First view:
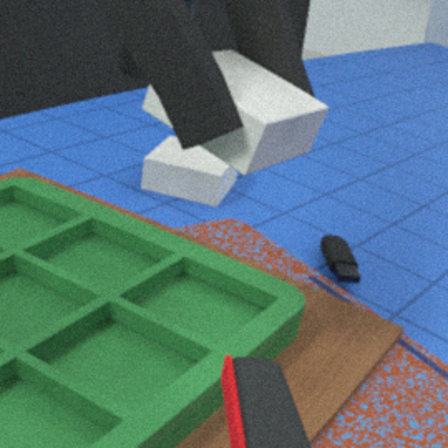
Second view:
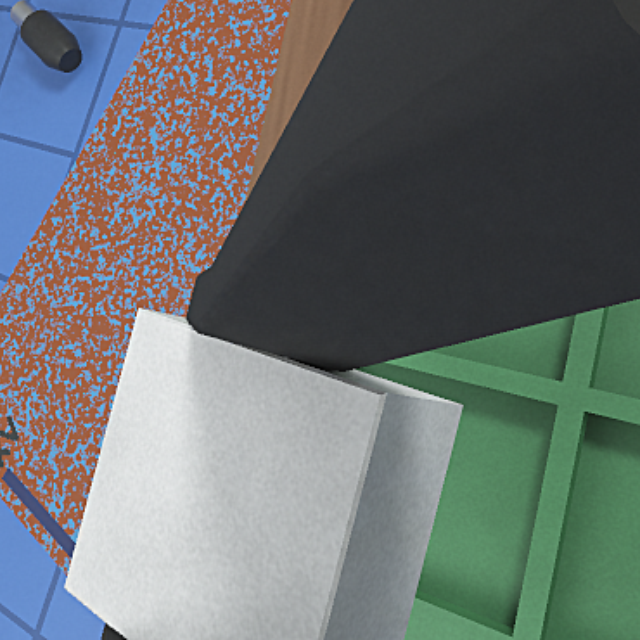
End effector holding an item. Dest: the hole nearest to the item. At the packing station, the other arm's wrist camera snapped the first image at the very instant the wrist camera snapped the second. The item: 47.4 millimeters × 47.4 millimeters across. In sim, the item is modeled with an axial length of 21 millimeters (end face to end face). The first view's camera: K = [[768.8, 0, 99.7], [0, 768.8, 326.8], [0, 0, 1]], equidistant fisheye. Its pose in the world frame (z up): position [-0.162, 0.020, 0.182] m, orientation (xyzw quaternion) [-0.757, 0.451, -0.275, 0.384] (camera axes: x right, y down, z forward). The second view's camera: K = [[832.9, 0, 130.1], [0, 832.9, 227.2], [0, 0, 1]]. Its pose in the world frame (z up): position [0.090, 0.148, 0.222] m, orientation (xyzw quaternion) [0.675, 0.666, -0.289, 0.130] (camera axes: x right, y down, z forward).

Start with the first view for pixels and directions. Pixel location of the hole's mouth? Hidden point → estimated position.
(201, 296)
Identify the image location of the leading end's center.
(228, 131)
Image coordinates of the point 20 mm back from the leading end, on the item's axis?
(246, 84)
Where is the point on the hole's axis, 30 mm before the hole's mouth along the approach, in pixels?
(211, 231)
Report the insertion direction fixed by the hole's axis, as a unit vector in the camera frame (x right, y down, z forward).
[-0.07, 0.83, 0.55]
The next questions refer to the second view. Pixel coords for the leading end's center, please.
(288, 504)
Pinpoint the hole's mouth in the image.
(419, 481)
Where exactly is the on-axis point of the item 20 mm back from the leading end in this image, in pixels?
(202, 504)
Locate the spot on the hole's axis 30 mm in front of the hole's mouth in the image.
(376, 487)
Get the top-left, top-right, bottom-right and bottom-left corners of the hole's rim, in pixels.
(341, 351), (558, 404), (512, 637), (297, 549)
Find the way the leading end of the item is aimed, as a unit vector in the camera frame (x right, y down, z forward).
[0.73, 0.21, 0.65]
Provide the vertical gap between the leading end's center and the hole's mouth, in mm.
72 mm
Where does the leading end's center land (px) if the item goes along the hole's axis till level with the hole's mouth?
(418, 487)
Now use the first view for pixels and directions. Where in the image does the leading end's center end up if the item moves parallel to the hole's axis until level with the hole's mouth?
(202, 295)
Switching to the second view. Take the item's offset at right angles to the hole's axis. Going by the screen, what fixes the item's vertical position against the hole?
Bring it higher
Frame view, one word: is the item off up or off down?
down
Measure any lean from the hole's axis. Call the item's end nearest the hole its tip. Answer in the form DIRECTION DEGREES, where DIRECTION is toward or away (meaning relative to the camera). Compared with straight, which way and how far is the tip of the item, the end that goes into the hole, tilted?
toward 12.3
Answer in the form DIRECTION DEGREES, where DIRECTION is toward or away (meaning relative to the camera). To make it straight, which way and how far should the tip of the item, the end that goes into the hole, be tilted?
away 12.3
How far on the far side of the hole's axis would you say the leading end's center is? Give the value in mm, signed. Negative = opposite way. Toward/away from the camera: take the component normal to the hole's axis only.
1
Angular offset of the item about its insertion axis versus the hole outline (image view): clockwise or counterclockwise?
clockwise
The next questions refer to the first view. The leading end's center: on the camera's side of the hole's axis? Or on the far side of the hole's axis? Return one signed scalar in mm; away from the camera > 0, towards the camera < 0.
1
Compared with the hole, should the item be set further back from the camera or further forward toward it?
Further forward
